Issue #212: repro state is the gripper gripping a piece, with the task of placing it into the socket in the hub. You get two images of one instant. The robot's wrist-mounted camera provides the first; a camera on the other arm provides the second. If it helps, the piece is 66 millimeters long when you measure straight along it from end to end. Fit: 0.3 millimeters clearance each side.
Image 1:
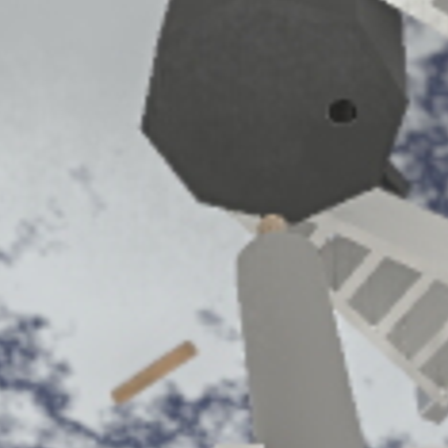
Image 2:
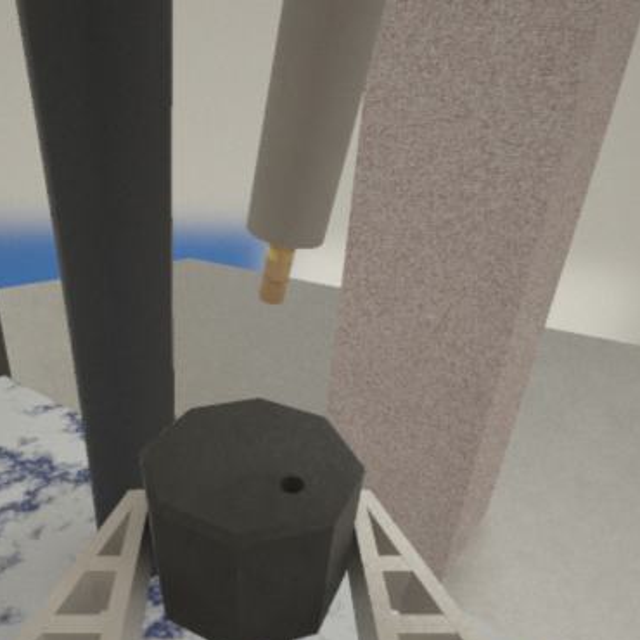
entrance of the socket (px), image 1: [342, 113]
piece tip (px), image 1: [271, 226]
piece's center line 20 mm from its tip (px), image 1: [288, 323]
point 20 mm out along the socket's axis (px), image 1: [340, 195]
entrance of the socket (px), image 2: [292, 483]
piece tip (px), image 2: [271, 298]
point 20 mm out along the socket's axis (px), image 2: [300, 373]
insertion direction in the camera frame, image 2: [-0.01, 0.82, 0.57]
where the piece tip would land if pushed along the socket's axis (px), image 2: [265, 454]
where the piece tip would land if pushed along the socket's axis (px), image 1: [282, 109]
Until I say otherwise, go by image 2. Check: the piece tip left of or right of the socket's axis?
left
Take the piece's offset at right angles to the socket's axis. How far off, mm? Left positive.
4.6 mm
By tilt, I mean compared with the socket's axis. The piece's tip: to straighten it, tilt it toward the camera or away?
Toward, by 4°.
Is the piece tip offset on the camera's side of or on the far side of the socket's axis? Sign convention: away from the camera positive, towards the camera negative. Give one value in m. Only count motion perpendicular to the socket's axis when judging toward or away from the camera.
+0.0071
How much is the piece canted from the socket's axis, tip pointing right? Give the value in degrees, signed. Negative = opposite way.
-9
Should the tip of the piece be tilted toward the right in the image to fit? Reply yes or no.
yes
